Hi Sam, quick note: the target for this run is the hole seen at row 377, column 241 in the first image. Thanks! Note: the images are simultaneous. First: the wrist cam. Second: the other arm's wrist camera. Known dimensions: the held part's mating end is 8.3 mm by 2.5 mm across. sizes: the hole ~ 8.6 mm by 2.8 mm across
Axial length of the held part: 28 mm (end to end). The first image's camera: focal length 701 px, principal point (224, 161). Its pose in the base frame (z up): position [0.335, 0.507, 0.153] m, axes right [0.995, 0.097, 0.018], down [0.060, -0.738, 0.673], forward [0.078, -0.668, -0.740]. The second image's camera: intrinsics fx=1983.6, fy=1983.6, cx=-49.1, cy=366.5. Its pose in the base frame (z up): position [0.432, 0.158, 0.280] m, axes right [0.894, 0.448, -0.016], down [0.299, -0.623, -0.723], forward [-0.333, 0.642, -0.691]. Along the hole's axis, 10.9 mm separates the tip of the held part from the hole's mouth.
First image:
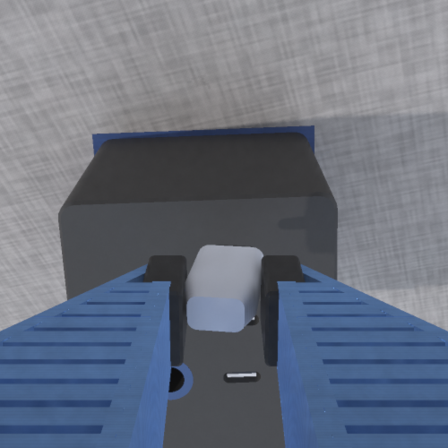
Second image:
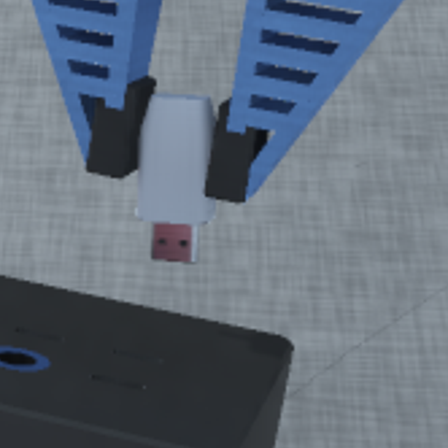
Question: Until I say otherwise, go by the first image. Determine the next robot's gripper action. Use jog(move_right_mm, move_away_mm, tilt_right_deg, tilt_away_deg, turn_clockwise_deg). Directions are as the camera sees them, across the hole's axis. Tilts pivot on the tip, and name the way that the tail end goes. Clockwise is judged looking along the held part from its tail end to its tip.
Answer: jog(0.2, 36.1, 8, 2, -2)
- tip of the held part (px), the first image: (235, 250)
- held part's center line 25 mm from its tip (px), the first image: (217, 307)
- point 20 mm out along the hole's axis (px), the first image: (244, 434)
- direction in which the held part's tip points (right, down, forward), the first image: [0.13, -0.25, 0.96]
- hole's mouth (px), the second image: (118, 381)
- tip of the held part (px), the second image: (173, 260)
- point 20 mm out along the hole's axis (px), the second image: (138, 257)
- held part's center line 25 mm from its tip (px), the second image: (180, 112)
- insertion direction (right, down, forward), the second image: [-0.13, 0.94, 0.32]
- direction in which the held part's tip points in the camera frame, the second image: [-0.01, 0.97, 0.26]
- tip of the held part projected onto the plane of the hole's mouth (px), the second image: (163, 321)
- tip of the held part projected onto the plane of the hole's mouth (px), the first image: (234, 230)
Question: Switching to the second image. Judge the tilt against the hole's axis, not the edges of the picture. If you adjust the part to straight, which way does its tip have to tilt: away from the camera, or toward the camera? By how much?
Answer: Away from the camera, 3 degrees
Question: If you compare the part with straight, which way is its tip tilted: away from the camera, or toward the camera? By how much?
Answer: Toward the camera, 3 degrees
